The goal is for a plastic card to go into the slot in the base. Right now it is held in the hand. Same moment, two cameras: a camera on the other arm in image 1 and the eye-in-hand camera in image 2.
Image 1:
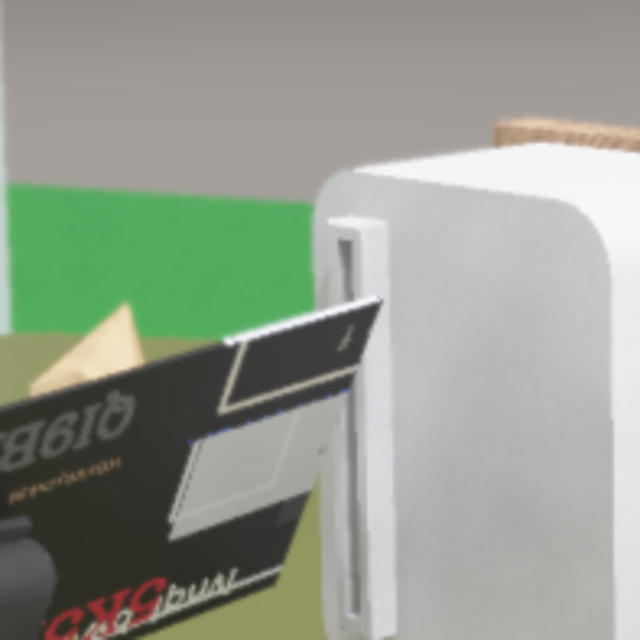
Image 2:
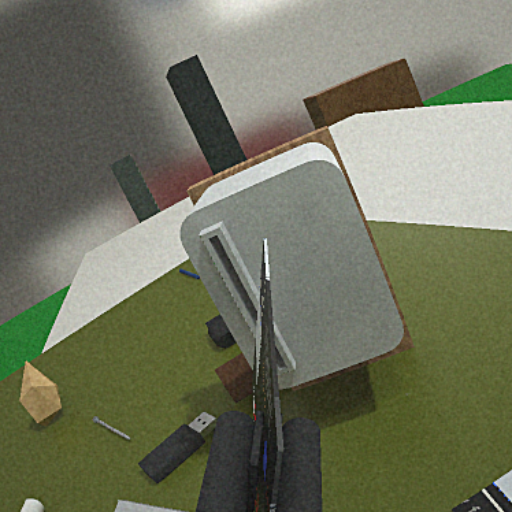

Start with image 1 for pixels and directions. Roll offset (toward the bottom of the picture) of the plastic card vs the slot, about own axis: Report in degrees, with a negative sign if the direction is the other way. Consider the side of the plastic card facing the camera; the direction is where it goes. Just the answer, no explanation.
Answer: 29
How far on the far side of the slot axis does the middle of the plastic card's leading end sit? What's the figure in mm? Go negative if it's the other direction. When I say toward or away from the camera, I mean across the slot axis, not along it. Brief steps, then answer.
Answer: Image 1: tip at (326, 445), slot at (349, 430)
Image 2: tip at (258, 314), slot at (249, 307)
Let g be the gap along the axis, d the offset away from image 1's camera, and s the offset downward in image 1
s ≈ 1.3 mm
In image 1 it looks 3.6 mm out along the axis: 0.77 g + 0.64 d = 3.6
In image 2 it looks 3.3 mm across the axis (right is positive): -0.59 d + 0.8 s = 3.3
Solving: g = 7.9 mm, d = -3.8 mm
Answer: -3.8
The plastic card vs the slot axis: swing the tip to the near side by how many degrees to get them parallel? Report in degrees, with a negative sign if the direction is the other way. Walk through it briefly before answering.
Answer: Tip at (326, 445)
50 mm back along its center line: (48, 541)
If it were straight, that would be at (33, 514)
The difference has a component of 7.7 px to the near side
At about 4.08 px/mm, that's 7.7 / 4.08 = 1.9 mm
Its rear end leans asin(1.9 / 50) = 2° that way, so its tip points to the far side
Answer: 2
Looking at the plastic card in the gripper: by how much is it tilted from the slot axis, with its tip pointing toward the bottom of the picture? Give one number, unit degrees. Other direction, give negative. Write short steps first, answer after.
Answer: Tip at (326, 445)
50 mm back along its center line: (48, 541)
If it were straight, that would be at (33, 514)
The difference has a component of 29.6 px toward the bottom of the picture
At about 7.85 px/mm, that's 29.6 / 7.85 = 3.8 mm
Its rear end leans asin(3.8 / 50) = 4° that way, so its tip points toward the top of the picture
Answer: -4
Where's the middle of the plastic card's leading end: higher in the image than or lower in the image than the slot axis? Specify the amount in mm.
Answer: 1.3 mm lower
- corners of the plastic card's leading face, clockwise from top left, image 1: (378, 302), (382, 306), (279, 578), (275, 574)
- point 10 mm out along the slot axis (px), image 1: (296, 443)
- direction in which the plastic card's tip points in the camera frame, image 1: [0.76, -0.15, 0.63]
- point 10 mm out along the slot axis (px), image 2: (247, 321)
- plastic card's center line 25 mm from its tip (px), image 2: (260, 358)
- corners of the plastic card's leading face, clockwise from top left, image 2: (263, 241), (266, 242), (255, 375), (252, 375)
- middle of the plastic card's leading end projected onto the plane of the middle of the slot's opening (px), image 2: (260, 303)
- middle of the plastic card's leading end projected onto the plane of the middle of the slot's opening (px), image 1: (367, 436)
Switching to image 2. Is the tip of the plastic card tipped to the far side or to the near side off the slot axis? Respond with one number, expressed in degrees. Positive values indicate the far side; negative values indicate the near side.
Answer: -1
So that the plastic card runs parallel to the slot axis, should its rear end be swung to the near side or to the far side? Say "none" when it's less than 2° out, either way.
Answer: none
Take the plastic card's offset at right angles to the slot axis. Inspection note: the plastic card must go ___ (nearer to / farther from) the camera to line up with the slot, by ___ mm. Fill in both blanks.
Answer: Farther from, 2.1 mm
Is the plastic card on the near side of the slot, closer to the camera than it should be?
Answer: Yes
